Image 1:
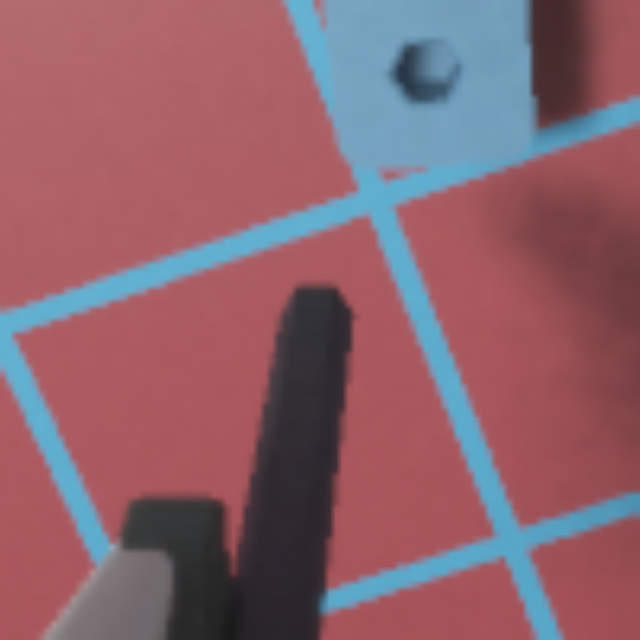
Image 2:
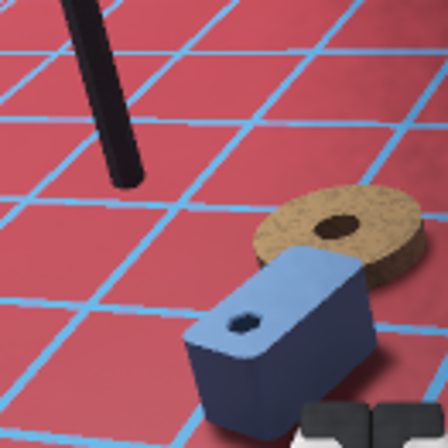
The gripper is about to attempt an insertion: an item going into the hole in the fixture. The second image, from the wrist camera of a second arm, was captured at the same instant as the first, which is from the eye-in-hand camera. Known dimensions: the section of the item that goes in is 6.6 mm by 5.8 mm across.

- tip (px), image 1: (317, 312)
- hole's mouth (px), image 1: (427, 73)
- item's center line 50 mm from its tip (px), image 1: (276, 597)
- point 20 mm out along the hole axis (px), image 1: (426, 134)
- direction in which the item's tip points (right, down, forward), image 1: [0.00, -0.34, 0.94]
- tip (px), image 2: (129, 183)
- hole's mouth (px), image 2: (244, 322)
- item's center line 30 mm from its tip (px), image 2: (90, 42)
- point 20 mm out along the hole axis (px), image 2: (223, 239)
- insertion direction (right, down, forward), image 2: [0.17, 0.87, 0.47]
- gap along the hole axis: 36.6 mm
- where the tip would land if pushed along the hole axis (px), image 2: (172, 338)
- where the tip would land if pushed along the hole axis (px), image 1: (335, 176)

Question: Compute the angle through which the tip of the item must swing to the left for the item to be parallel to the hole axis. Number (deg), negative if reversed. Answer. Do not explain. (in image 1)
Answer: 0
